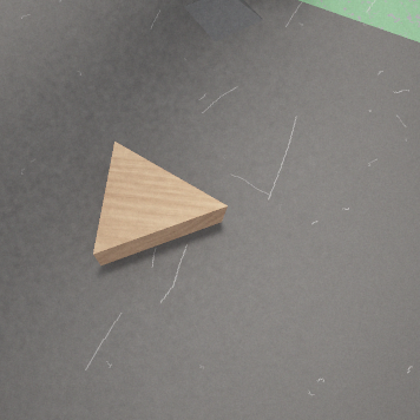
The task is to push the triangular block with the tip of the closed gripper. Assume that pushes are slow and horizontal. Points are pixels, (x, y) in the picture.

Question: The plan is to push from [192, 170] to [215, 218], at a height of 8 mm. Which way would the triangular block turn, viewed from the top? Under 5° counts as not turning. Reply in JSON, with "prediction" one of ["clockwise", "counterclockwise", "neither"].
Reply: {"prediction": "clockwise"}
